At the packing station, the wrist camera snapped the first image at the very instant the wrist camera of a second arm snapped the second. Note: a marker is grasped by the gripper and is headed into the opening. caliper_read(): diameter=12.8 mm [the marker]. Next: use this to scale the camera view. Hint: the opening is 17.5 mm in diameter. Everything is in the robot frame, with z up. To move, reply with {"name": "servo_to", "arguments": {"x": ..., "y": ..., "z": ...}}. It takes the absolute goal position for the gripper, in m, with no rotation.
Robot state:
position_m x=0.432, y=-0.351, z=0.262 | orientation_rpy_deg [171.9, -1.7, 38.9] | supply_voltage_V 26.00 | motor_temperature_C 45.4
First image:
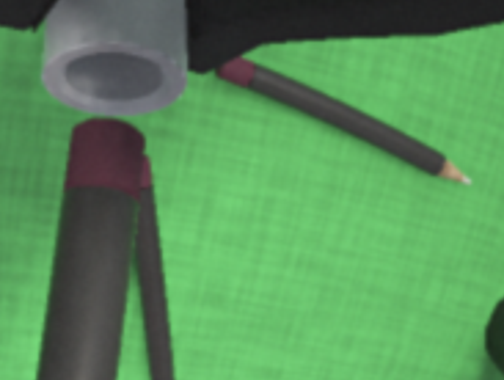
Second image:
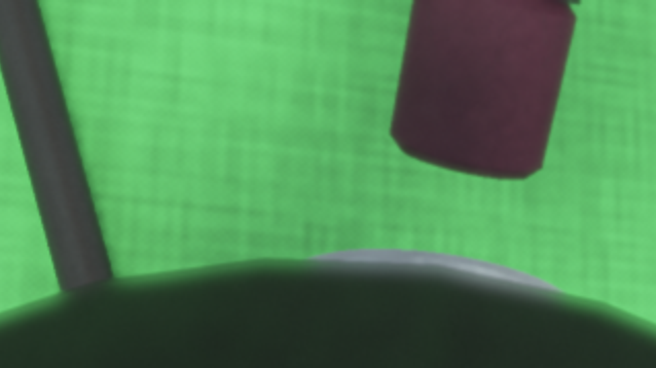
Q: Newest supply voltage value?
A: 26.00 V
